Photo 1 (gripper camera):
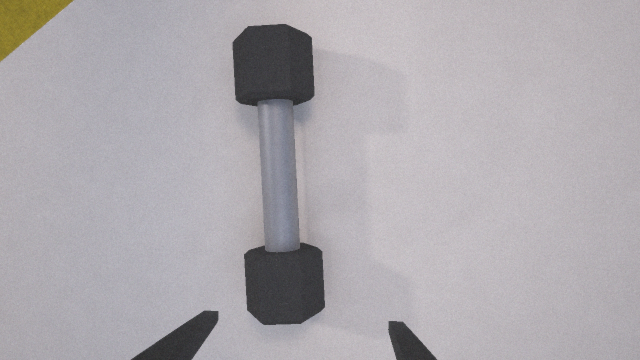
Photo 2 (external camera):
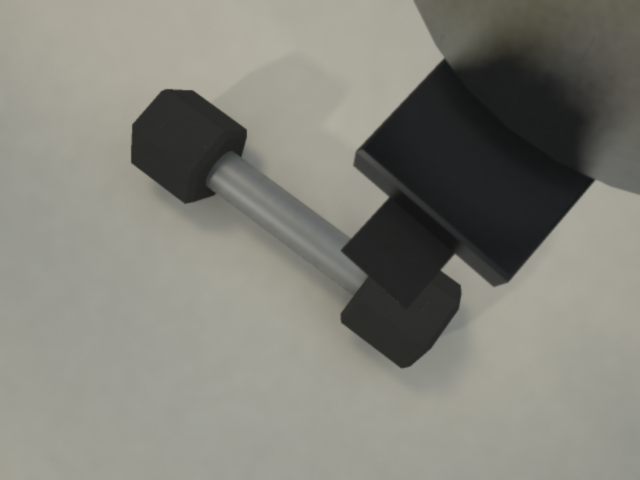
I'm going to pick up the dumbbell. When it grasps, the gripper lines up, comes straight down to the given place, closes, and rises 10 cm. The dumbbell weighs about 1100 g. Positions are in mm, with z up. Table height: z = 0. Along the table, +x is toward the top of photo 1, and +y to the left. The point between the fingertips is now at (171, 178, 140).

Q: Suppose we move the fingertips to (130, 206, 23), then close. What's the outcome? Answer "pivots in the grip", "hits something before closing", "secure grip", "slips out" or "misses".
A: slips out

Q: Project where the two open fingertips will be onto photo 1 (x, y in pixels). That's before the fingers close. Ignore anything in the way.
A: (225, 310) and (323, 316)
